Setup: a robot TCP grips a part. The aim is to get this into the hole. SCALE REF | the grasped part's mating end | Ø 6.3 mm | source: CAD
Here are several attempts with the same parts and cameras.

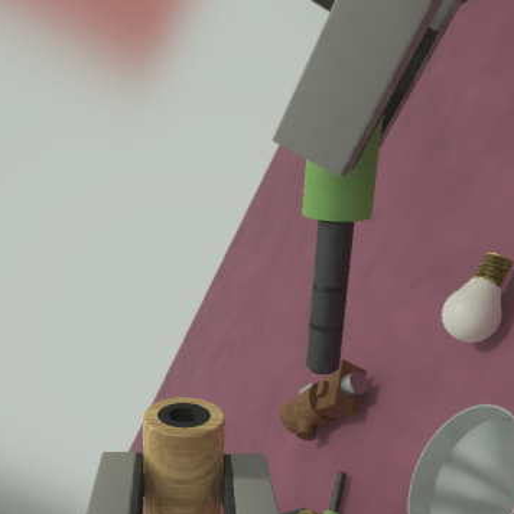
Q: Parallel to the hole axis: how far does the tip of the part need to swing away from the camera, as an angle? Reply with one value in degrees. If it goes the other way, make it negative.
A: 0
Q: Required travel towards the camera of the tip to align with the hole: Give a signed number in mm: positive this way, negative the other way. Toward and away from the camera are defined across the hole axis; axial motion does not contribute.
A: -10.1
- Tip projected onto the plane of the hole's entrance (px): (315, 446)
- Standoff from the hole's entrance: 16.8 mm

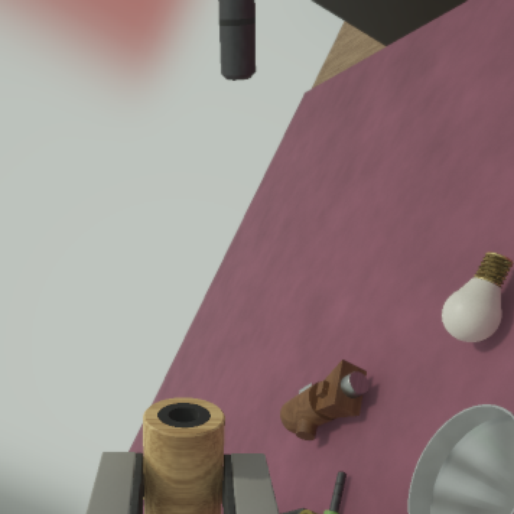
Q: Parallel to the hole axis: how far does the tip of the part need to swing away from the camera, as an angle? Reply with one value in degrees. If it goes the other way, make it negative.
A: -8
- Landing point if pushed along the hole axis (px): (225, 415)
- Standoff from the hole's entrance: 69.0 mm

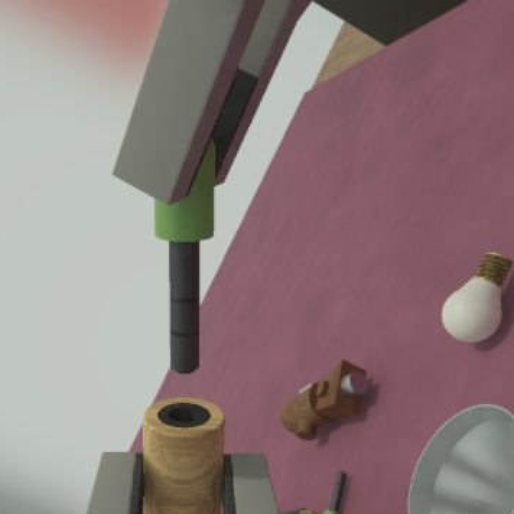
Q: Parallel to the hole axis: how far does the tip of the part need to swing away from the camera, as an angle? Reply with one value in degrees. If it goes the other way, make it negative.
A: 0
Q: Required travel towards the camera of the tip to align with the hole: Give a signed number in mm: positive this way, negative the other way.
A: 3.4
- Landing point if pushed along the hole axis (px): (184, 407)
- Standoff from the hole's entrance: 9.3 mm

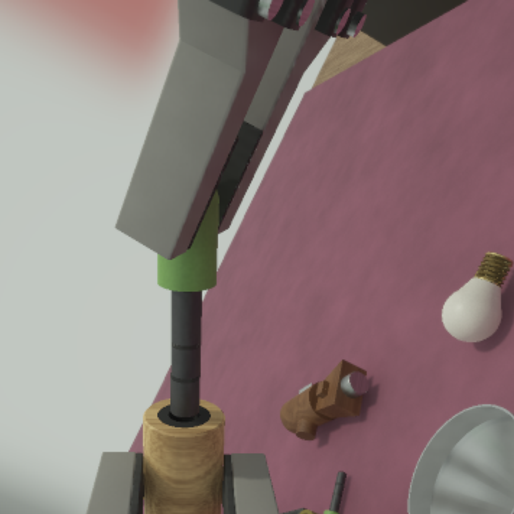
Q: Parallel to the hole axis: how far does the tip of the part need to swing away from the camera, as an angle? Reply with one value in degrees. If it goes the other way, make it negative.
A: 0
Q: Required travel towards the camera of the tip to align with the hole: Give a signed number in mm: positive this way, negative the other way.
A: -0.1
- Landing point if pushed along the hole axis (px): (184, 415)
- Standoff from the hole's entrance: 0.2 mm

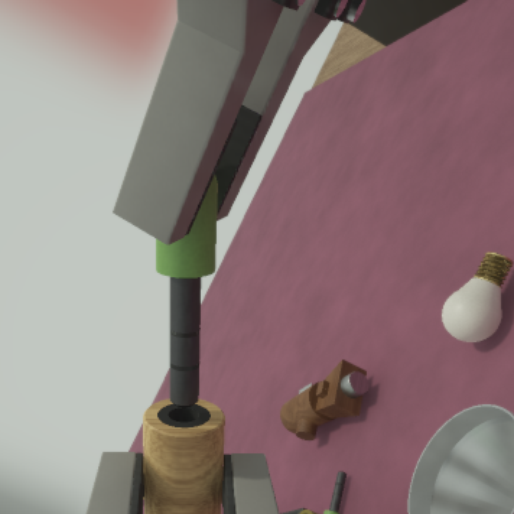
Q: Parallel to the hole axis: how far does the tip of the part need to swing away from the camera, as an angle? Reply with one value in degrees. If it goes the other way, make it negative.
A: 0
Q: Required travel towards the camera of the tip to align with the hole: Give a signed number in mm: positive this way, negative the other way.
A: 0.0
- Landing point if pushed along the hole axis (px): (184, 414)
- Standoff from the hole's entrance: 2.9 mm

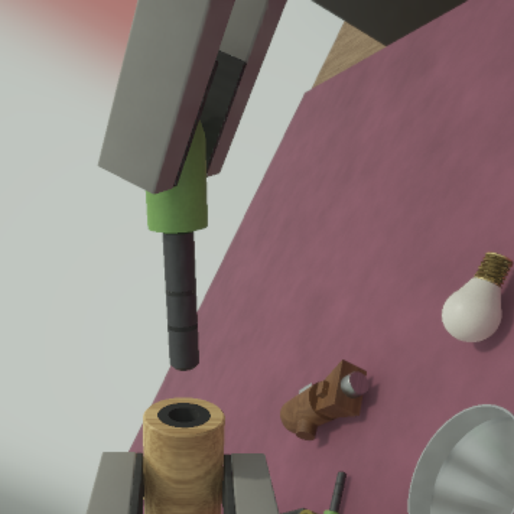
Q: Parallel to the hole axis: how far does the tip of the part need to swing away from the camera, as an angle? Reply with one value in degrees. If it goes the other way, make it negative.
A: 1
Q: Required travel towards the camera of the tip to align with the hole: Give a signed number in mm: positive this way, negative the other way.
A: -0.1
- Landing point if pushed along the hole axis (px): (184, 415)
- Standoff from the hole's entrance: 11.6 mm

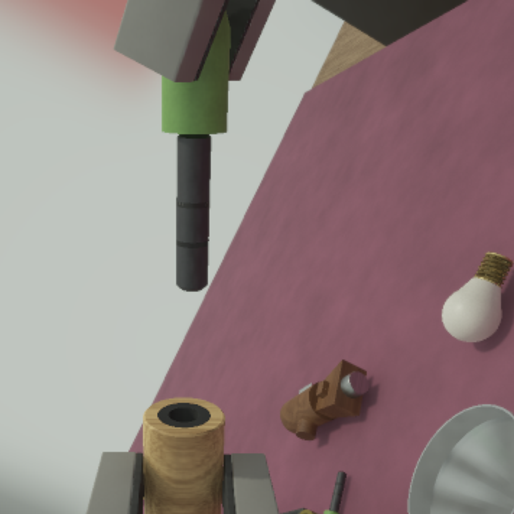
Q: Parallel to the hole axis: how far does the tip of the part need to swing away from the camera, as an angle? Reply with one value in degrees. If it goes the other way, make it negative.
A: 0
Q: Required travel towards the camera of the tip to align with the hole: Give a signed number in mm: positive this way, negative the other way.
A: -2.9
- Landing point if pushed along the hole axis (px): (189, 421)
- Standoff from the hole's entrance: 29.9 mm

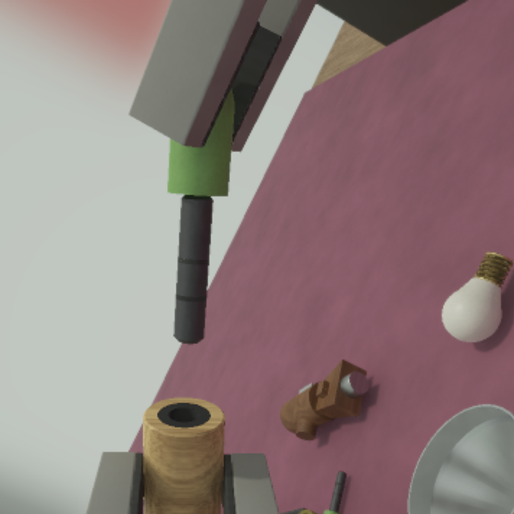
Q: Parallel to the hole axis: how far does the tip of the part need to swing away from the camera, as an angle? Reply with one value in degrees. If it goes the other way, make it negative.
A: 7
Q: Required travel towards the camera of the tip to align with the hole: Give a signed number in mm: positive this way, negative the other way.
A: -1.4
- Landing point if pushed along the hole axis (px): (187, 418)
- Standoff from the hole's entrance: 18.0 mm
